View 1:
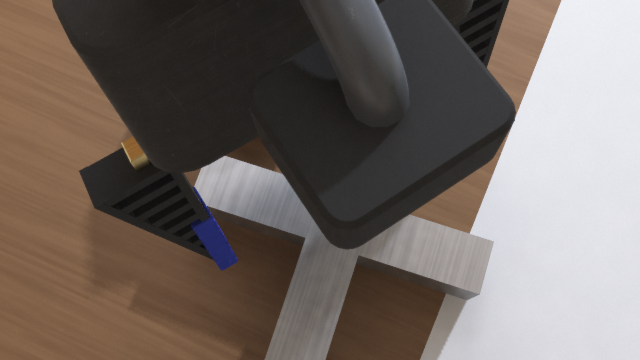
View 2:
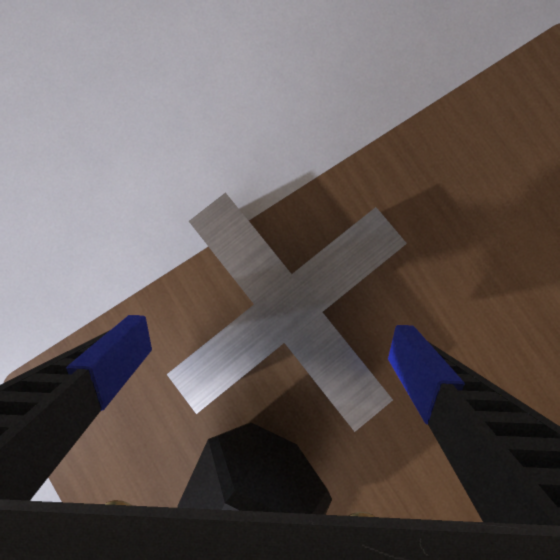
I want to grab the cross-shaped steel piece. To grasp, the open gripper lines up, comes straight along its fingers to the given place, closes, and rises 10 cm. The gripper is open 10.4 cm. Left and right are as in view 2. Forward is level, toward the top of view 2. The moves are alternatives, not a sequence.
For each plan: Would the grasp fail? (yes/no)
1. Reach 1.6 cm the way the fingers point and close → yes
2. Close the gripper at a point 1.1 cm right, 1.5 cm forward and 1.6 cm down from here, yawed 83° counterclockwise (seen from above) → yes
